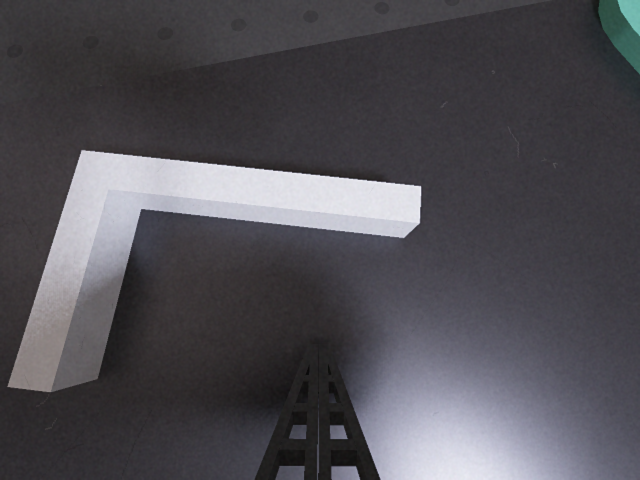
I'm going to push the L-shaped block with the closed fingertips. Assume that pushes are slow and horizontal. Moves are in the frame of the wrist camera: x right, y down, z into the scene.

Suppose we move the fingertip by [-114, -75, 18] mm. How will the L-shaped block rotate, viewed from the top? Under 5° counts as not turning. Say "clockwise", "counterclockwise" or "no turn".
clockwise
